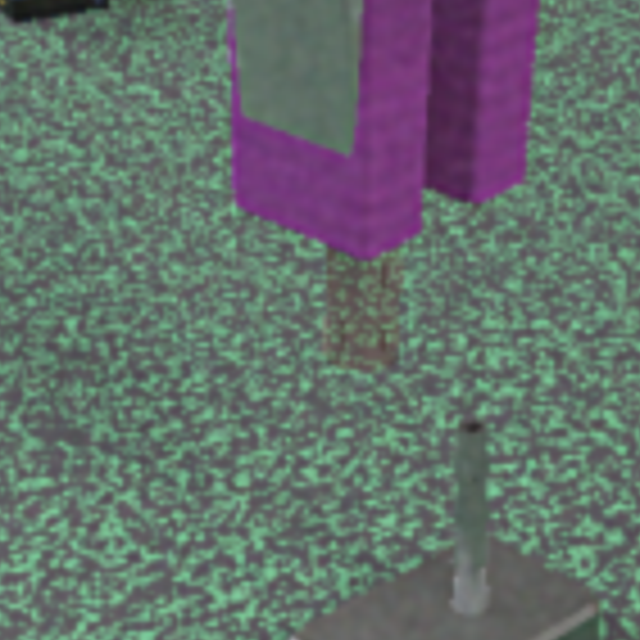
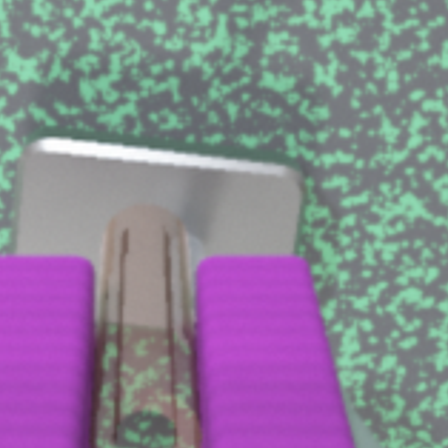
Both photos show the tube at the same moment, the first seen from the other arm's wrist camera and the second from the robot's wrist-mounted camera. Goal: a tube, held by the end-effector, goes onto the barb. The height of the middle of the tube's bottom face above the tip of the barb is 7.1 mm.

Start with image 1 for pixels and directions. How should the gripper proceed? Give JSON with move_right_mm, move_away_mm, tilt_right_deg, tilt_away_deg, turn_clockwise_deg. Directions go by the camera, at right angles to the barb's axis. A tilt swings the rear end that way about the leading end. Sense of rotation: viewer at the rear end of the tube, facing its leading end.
{"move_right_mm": 12.3, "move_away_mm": -4.0, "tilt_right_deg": -3, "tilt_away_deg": 2, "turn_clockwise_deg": 0}
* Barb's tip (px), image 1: (472, 427)
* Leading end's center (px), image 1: (361, 355)
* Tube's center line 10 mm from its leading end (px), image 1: (363, 276)
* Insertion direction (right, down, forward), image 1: [0.03, 0.85, 0.53]
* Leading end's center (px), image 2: (145, 242)
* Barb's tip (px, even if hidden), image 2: (192, 331)
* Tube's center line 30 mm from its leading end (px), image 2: (145, 394)
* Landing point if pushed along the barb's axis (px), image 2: (145, 219)
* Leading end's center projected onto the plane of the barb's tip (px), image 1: (362, 410)
